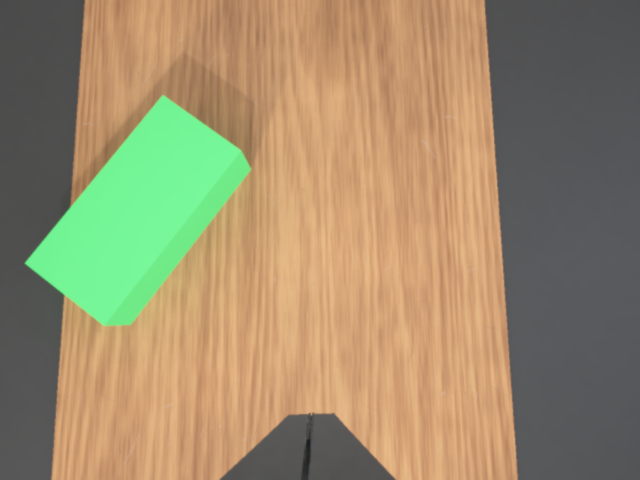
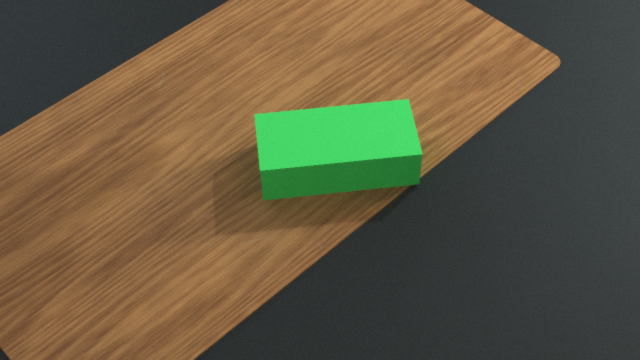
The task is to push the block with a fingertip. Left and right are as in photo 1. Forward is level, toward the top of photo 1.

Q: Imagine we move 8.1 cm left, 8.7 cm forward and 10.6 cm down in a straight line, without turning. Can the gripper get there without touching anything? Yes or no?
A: No
